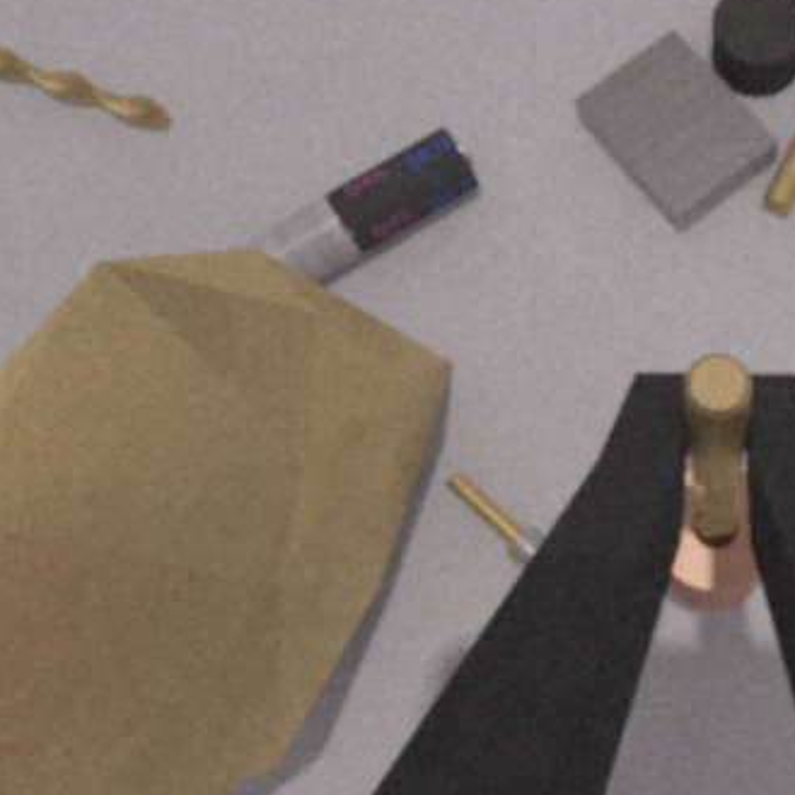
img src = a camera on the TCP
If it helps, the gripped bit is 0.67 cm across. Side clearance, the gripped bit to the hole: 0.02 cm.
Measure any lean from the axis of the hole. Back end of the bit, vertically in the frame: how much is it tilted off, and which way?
3°, up

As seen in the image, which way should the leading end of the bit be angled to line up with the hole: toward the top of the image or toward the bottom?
top

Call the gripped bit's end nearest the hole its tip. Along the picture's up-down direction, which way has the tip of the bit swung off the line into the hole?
Downward
